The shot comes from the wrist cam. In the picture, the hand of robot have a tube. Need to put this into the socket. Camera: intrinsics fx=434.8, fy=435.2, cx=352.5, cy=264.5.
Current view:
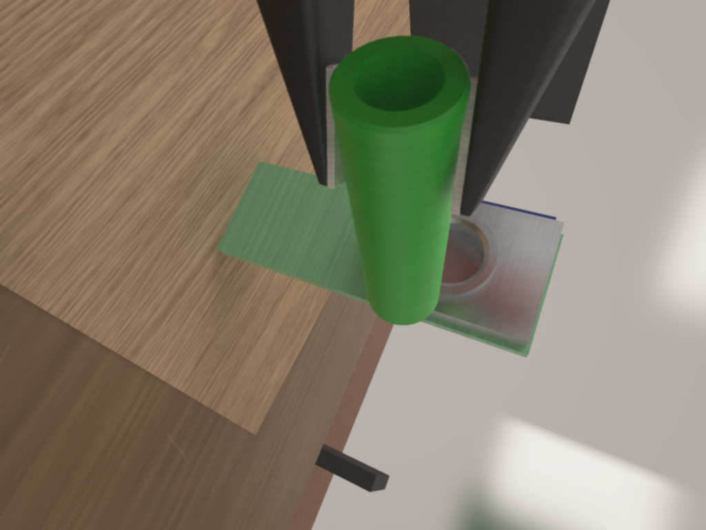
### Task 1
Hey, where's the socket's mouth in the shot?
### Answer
[450, 251]

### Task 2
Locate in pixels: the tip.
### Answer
[402, 292]

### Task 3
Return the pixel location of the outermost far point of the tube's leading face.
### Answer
[395, 261]

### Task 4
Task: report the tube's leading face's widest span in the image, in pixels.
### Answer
71

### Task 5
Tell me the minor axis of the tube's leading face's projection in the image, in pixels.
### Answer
64

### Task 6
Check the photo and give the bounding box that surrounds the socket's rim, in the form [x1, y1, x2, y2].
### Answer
[418, 221, 484, 282]

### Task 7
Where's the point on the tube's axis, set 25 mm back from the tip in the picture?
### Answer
[402, 262]

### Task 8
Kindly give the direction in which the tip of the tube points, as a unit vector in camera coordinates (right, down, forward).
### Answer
[0.11, 0.47, 0.87]

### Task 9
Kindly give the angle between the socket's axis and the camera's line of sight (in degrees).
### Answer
21.2

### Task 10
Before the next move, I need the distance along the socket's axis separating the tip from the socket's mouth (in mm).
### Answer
26.2

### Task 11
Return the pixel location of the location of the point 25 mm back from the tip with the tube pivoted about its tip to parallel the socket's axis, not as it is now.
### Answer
[392, 273]

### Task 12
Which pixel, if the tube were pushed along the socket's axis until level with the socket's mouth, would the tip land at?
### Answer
[410, 307]

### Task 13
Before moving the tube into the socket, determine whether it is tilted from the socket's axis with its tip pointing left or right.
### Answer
left

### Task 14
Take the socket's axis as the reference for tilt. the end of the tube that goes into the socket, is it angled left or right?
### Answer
left

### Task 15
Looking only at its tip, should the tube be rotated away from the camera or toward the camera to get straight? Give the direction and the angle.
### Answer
Away from the camera, 6.9°

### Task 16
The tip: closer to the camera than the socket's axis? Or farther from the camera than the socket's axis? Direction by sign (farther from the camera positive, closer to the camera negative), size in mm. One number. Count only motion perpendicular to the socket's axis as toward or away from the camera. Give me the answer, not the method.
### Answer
-21.8

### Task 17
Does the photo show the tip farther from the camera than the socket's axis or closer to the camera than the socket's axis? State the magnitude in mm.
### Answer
21.8 mm closer

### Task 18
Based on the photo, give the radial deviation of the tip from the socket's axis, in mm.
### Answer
33.1
